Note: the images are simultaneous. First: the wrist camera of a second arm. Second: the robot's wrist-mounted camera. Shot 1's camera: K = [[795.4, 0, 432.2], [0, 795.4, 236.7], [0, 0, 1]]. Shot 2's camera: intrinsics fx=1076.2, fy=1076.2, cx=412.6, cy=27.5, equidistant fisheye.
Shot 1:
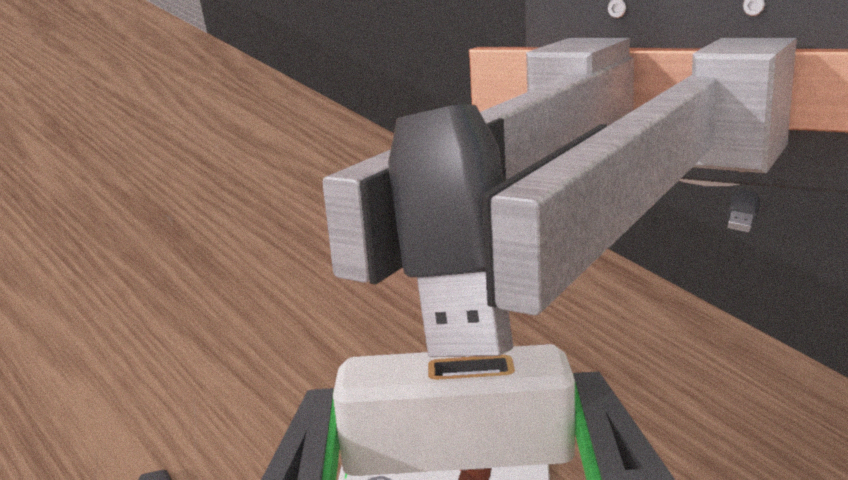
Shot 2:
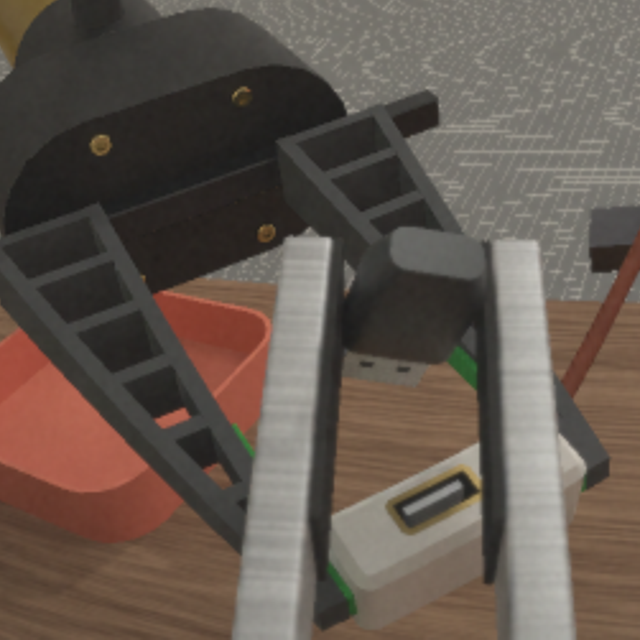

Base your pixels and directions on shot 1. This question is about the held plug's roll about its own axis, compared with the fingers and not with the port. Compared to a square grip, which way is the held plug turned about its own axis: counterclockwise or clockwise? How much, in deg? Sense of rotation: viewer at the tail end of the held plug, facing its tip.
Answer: 2° clockwise
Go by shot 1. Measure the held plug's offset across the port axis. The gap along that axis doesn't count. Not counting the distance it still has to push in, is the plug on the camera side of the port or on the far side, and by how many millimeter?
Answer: On the camera side, 18 mm.
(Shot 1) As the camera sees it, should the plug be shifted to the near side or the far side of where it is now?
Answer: the far side
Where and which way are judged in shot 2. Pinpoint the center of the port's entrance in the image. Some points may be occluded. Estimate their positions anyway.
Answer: [436, 499]
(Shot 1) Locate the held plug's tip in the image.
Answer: [470, 353]
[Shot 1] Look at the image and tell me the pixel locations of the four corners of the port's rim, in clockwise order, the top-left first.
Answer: [434, 362], [505, 357], [508, 371], [434, 376]
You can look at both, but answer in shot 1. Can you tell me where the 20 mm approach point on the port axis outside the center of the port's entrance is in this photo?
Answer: [464, 257]
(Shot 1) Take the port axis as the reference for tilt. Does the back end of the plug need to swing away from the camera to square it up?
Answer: No
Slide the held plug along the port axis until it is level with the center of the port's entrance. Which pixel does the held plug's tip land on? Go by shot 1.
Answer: [474, 426]
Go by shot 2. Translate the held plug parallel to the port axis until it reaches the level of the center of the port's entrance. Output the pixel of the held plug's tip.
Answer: [377, 415]
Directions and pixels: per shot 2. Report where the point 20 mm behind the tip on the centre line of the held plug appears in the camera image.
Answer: [409, 307]
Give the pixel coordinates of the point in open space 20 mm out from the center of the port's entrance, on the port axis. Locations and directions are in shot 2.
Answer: [441, 422]
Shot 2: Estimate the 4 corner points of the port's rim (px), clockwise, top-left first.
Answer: [391, 505], [463, 469], [481, 492], [409, 530]
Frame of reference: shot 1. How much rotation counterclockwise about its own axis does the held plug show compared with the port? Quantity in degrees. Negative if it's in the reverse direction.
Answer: -32
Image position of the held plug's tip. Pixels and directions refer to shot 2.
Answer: [377, 368]
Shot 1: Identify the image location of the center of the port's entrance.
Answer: [470, 367]
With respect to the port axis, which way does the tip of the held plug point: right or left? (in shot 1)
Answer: right
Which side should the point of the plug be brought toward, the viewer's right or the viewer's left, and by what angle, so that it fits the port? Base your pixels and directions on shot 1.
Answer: The viewer's left, 5°
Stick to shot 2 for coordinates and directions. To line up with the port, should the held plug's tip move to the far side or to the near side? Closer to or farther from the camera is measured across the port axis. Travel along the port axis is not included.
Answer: near side
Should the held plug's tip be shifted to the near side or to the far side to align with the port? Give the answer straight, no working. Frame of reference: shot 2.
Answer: near side
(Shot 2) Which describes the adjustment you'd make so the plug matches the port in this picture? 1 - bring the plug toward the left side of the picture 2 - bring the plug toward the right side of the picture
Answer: 2
